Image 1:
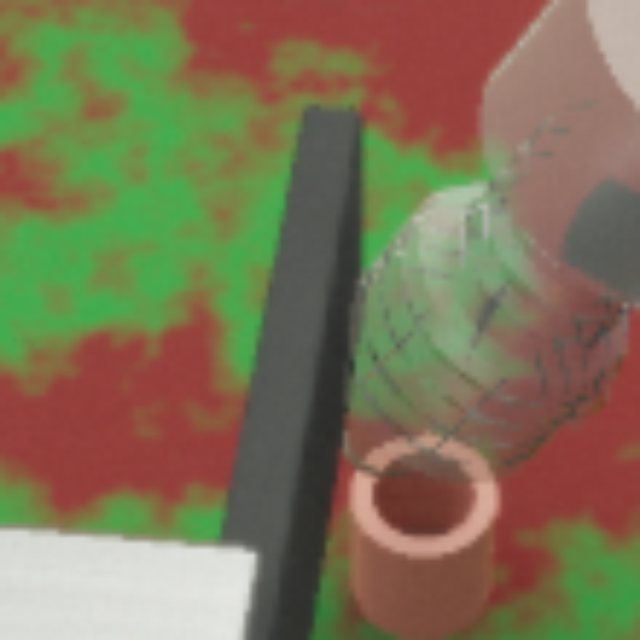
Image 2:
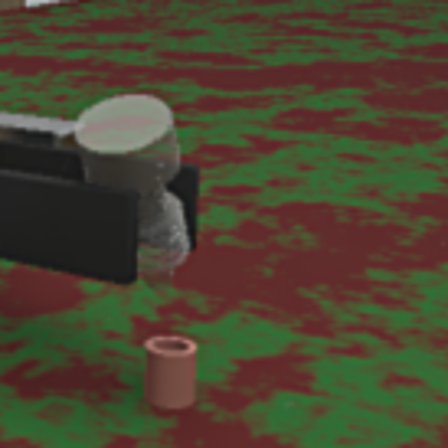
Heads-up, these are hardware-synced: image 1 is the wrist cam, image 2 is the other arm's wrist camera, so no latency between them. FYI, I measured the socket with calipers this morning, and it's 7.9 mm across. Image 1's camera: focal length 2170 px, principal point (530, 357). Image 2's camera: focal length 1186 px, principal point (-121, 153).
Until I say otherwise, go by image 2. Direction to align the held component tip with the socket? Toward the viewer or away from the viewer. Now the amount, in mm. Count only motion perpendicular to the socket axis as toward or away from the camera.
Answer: toward, 5.3 mm
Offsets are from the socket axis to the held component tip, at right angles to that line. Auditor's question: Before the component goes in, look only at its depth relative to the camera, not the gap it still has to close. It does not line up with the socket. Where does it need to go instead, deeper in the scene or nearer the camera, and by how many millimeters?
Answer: Nearer the camera, 5.3 mm
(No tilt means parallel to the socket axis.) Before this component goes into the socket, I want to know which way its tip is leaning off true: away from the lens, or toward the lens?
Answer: Away from the lens
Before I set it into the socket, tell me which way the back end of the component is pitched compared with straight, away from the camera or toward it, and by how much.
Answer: Toward the camera by 25°
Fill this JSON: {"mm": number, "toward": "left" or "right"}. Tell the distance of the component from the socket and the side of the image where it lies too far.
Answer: {"mm": 3.1, "toward": "left"}
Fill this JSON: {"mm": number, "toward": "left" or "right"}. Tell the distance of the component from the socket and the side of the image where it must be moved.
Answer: {"mm": 3.1, "toward": "right"}
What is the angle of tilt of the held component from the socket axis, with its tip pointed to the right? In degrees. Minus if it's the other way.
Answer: 10
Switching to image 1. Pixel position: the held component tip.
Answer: (369, 449)
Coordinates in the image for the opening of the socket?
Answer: (424, 494)
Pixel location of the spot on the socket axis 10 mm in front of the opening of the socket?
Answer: (426, 416)
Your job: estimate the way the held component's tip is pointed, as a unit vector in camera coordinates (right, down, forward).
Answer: [-0.50, 0.51, 0.70]
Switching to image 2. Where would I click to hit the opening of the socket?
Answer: (171, 345)
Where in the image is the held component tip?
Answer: (158, 283)
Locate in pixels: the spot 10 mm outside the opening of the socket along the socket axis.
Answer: (172, 302)
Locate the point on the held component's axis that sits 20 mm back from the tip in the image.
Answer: (143, 216)
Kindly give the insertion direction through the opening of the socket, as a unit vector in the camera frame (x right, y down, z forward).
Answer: [0.02, 0.98, 0.22]
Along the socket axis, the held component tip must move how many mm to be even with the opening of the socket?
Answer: 12.4 mm
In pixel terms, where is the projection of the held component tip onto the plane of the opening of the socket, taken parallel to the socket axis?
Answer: (157, 336)
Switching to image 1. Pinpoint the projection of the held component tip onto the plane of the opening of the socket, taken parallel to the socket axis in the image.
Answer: (370, 546)
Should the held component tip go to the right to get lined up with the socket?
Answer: yes
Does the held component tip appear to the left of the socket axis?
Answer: yes
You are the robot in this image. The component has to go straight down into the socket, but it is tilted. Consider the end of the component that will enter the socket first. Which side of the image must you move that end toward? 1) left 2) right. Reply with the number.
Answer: 2
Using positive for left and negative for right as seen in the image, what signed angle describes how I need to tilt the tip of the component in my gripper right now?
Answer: -27°
